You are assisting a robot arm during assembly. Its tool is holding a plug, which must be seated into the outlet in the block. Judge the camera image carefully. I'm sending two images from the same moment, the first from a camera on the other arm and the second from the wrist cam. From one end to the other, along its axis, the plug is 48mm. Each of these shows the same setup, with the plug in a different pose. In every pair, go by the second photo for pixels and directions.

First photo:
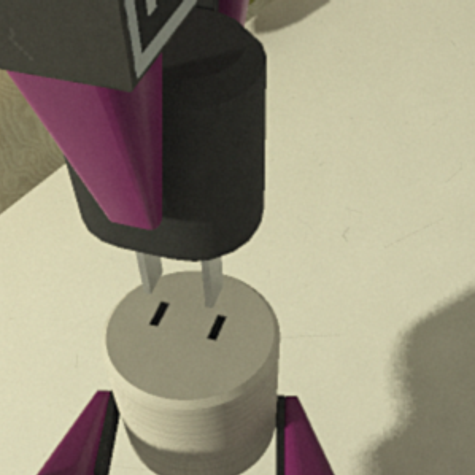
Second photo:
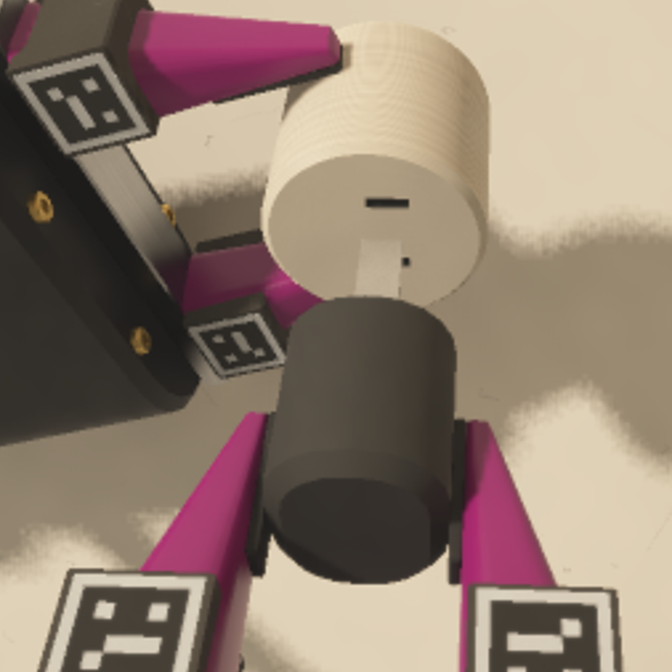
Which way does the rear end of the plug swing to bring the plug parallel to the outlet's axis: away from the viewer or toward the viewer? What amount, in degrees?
0.0°
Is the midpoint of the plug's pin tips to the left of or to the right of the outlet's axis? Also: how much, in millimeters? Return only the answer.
0.0 mm
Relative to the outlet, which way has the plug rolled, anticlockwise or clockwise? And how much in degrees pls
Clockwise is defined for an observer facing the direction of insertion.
0.0°
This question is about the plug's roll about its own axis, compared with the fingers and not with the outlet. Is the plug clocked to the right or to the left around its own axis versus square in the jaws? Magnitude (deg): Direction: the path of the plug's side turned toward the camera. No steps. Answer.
0.0°
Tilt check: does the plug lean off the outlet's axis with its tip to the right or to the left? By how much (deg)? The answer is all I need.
0.0°
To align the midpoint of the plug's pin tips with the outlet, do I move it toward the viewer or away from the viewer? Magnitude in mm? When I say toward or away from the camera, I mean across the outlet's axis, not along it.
0.0 mm

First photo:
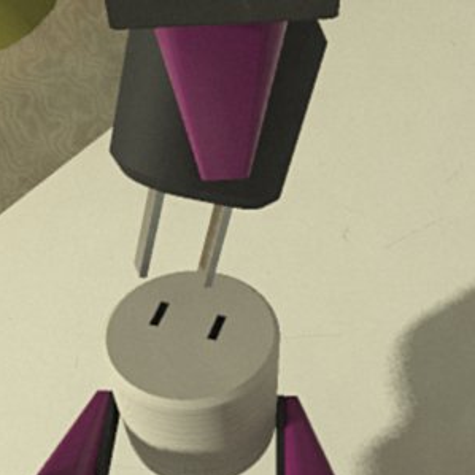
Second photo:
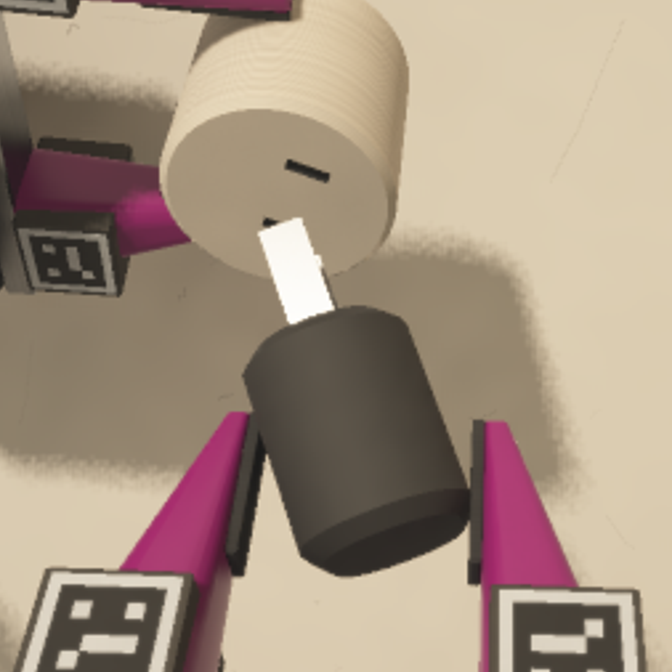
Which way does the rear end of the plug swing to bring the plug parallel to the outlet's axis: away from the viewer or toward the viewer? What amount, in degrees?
Toward, 14.2°
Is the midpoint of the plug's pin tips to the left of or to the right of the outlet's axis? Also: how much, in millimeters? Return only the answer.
Right, 0.4 mm
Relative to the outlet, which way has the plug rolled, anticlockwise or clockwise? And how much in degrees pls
Anticlockwise, 31.9°
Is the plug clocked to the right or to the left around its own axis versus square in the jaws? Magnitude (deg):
Left, 5.1°
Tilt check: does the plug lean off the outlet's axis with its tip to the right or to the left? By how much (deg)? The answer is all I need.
Left, 26.2°
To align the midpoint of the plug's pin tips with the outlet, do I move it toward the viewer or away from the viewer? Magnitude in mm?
Away, 2.1 mm

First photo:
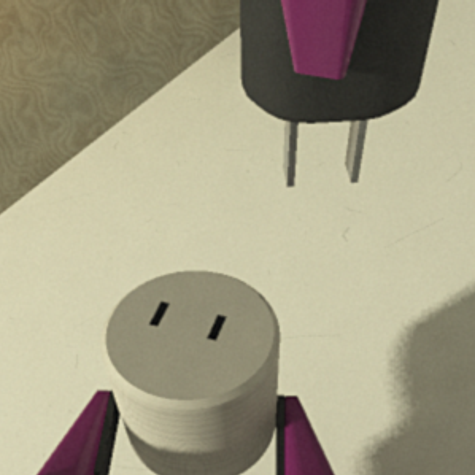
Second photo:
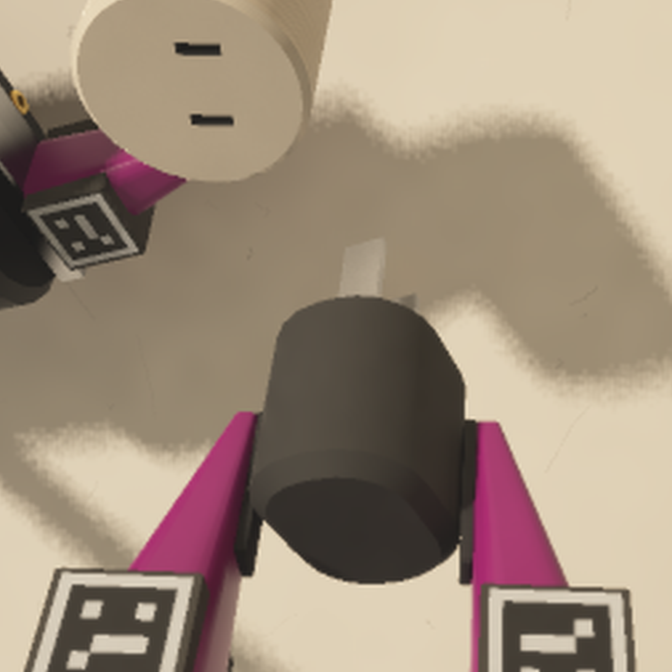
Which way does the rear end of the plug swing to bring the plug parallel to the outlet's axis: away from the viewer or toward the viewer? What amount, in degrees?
0.0°
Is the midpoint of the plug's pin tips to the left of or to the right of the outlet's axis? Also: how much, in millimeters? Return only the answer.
Right, 32.2 mm
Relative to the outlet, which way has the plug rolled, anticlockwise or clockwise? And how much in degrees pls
Anticlockwise, 22.7°
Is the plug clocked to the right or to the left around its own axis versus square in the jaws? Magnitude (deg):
Left, 22.7°
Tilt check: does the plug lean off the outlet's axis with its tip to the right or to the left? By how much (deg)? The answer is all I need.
Right, 0.1°
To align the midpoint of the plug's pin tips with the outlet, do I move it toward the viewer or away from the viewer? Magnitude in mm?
Toward, 11.9 mm

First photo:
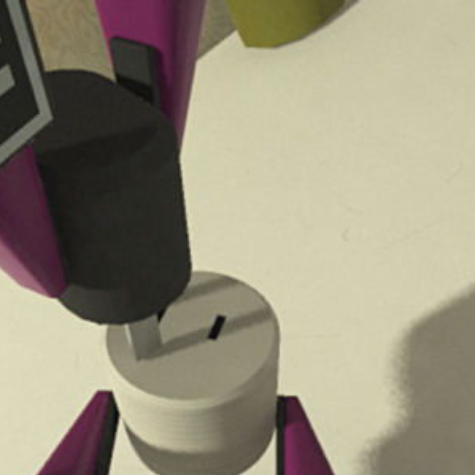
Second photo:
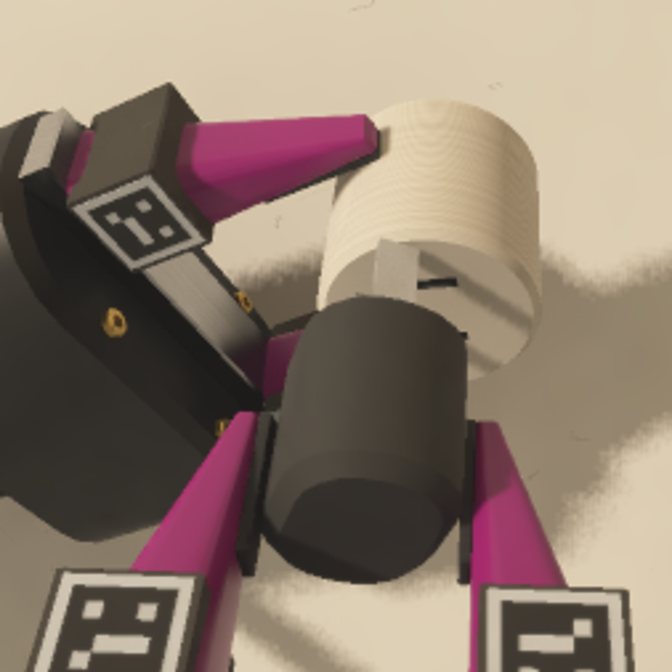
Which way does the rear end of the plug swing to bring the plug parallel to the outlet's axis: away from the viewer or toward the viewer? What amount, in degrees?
0.0°
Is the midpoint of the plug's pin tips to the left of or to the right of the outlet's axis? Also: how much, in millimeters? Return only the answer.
Left, 9.5 mm
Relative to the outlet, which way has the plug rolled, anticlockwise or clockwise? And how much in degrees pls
Clockwise, 29.5°
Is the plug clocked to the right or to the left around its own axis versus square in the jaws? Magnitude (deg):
Right, 20.3°
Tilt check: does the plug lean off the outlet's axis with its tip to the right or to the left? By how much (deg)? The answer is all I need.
0.0°
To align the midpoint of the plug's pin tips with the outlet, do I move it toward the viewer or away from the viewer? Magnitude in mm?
Away, 8.0 mm
